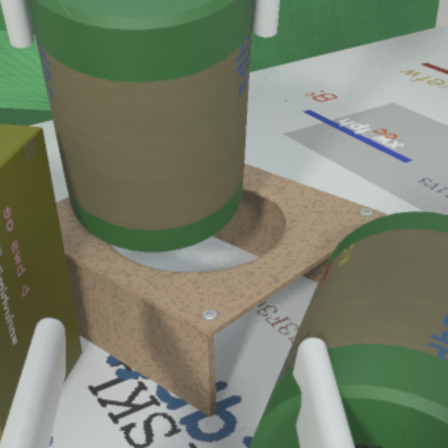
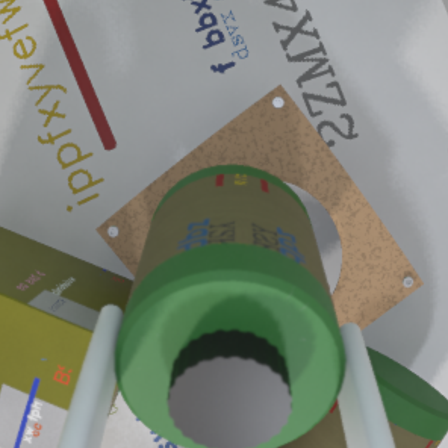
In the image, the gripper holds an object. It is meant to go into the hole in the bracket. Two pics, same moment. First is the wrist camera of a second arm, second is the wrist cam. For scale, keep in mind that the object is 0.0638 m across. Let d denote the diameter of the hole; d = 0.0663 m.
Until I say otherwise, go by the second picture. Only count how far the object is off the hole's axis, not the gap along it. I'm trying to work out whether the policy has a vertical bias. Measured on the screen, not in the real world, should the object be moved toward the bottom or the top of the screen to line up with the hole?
Bottom
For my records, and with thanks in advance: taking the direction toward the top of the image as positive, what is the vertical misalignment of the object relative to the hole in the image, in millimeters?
+9.6 mm
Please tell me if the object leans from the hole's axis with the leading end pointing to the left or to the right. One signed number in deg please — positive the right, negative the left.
1
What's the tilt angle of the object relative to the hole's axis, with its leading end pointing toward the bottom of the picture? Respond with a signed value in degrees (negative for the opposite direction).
-17
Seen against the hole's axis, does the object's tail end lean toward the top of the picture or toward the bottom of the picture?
Down
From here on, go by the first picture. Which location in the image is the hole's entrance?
(196, 221)
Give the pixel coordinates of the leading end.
(156, 191)
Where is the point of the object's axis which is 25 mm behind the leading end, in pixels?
(152, 136)
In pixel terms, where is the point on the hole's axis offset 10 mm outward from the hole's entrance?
(195, 196)
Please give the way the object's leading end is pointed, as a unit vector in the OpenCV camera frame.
[0.00, 0.56, 0.83]
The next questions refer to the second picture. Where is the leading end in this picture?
(231, 239)
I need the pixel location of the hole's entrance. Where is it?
(263, 259)
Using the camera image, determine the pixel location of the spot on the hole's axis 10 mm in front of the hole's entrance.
(264, 264)
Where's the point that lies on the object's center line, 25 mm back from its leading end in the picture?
(230, 269)
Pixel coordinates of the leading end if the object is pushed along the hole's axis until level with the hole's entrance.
(230, 236)
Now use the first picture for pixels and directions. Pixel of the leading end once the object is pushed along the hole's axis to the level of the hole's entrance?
(158, 213)
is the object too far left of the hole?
yes
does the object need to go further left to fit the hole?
no
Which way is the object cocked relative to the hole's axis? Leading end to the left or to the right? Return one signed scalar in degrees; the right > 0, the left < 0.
-1
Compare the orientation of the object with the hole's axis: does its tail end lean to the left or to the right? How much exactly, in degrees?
1° right
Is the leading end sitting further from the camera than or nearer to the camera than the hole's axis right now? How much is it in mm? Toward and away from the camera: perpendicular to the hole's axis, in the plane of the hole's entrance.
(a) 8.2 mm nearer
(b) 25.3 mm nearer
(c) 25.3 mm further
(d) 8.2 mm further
d
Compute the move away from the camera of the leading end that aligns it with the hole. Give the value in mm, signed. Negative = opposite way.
-8.2
